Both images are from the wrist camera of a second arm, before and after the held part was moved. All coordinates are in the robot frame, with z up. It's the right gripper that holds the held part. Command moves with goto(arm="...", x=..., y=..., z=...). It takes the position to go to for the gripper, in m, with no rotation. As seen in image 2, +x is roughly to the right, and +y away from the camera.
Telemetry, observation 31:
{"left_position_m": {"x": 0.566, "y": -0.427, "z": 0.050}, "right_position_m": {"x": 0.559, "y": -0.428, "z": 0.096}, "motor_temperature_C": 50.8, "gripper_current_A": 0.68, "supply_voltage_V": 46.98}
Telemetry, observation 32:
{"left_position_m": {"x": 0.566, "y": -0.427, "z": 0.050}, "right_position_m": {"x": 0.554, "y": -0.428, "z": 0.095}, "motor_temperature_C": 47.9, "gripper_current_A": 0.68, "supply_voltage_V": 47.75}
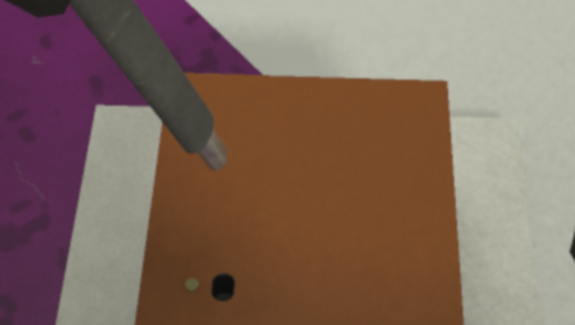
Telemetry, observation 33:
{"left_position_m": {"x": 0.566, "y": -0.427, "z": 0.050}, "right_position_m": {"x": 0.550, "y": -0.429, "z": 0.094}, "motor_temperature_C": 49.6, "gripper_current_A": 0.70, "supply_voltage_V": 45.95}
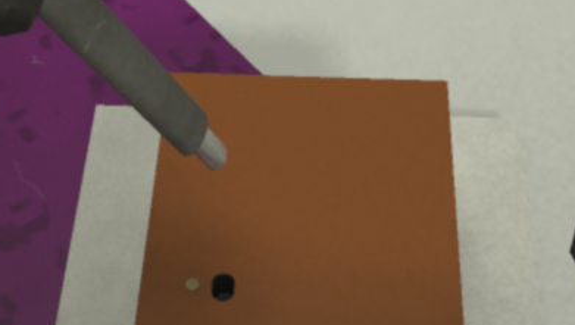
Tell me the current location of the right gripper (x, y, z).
{"x": 0.550, "y": -0.429, "z": 0.094}
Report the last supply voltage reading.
45.95 V
